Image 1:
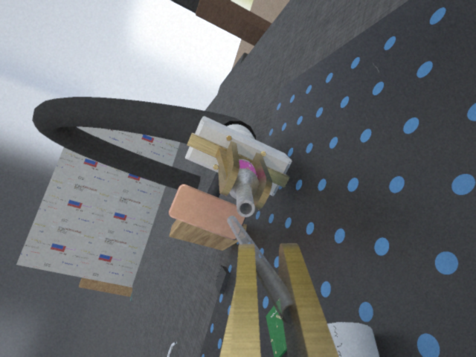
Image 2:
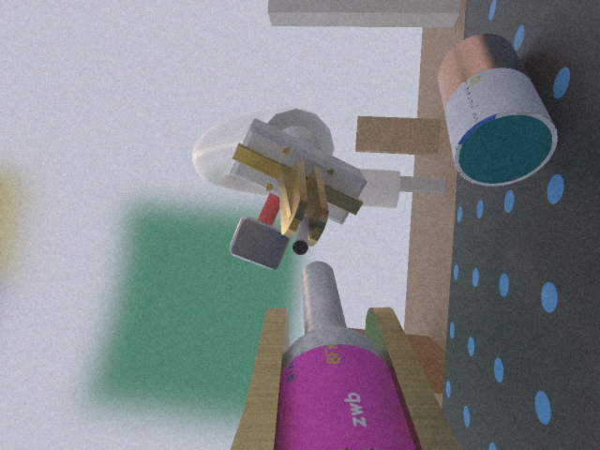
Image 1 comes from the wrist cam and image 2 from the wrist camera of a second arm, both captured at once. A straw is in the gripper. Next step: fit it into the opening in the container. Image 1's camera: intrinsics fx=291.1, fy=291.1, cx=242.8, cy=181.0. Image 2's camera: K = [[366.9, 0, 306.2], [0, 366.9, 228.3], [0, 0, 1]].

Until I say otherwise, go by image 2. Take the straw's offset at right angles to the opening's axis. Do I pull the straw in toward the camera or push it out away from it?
Push it out away from the camera, 7.7 mm.
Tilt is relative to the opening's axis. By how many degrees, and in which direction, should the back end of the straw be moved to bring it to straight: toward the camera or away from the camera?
13.9°, toward the camera
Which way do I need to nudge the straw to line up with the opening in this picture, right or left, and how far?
Right, 4.5 mm
